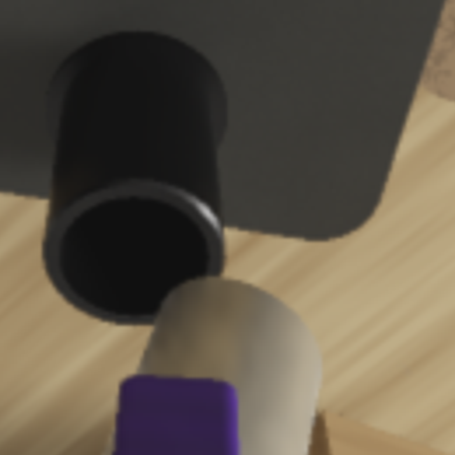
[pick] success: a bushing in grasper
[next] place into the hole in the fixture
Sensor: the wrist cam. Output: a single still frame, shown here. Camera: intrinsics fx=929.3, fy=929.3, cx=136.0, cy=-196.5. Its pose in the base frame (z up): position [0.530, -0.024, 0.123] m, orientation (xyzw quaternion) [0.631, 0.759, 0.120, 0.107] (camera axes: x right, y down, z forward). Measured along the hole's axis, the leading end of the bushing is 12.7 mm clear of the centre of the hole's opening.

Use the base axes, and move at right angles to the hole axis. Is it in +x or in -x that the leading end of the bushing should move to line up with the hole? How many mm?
+x, 4.5 mm
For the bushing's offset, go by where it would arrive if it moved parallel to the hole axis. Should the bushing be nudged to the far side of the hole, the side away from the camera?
Yes
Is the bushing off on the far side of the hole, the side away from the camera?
No
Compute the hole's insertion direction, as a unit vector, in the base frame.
[0.00, 0.00, -1.00]
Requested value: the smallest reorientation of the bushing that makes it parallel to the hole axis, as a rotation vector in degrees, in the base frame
[-19, -4, 0]
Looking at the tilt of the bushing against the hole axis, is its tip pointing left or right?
Right
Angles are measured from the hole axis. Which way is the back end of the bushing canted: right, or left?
It's canted left.
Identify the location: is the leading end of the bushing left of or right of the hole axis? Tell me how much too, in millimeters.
Right, 9.5 mm
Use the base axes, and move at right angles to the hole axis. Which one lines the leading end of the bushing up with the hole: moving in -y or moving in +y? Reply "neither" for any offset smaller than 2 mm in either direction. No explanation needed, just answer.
-y
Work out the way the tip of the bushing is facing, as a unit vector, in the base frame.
[-0.07, 0.32, -0.94]
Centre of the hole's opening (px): (134,257)
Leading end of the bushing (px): (238,345)
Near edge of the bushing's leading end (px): (237,280)
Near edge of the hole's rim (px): (130,196)
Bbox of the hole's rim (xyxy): [58, 196, 209, 316]
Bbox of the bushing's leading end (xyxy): [159, 277, 321, 412]
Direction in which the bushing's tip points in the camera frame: [0.34, -0.31, 0.89]
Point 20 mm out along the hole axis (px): (130,449)
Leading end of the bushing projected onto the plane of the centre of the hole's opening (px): (226,236)
